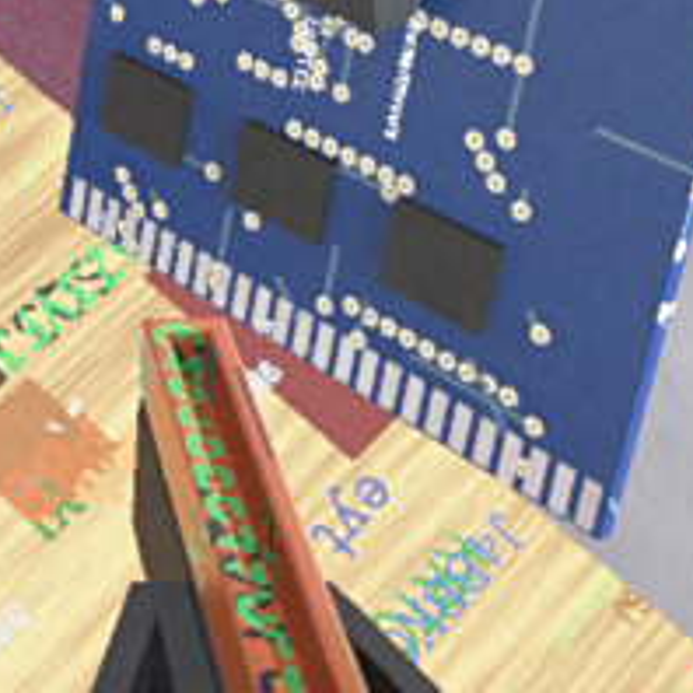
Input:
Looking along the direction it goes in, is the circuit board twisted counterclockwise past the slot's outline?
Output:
Yes.
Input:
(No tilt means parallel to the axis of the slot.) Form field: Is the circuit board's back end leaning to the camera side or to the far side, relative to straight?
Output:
The back end leans 2° to the far side.
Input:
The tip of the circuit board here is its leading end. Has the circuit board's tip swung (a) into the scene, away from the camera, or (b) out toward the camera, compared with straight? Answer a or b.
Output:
b
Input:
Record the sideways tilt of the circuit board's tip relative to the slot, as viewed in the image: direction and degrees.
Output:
Left, 6°
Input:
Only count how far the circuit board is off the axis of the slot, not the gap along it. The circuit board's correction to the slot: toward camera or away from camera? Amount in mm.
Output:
Toward camera, 3.9 mm.
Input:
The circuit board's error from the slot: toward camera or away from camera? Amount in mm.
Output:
Away from camera, 3.9 mm.
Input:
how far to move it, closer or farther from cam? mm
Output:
closer, 3.9 mm
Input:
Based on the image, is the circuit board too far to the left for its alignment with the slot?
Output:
No
